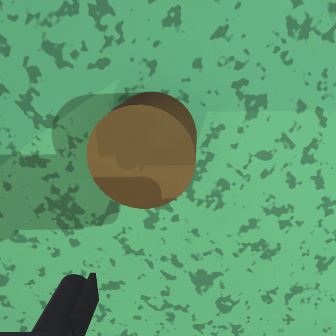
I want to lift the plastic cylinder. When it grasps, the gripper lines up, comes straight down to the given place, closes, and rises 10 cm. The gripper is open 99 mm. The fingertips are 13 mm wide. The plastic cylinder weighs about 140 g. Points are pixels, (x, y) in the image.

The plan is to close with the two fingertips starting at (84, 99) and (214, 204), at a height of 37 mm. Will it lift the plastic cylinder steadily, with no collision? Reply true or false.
true
